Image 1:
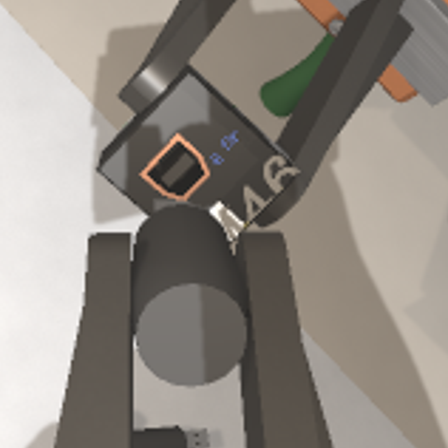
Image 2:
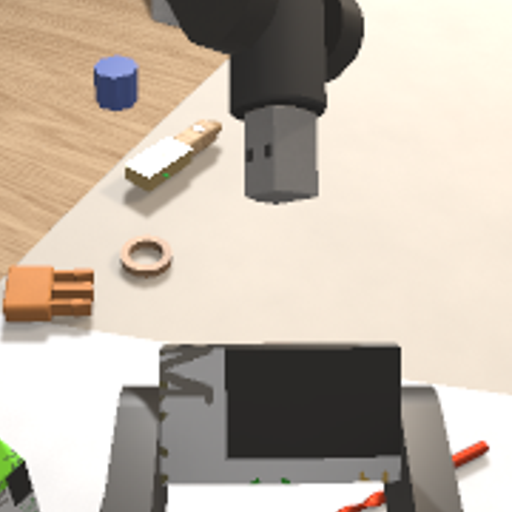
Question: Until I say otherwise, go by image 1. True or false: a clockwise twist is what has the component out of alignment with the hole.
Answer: False

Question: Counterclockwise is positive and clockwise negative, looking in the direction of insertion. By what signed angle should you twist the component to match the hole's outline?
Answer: -43°

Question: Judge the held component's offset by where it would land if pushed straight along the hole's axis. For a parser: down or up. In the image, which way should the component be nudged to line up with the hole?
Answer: up

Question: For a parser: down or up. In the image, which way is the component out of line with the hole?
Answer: down

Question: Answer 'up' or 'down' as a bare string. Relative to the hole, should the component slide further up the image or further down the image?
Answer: up
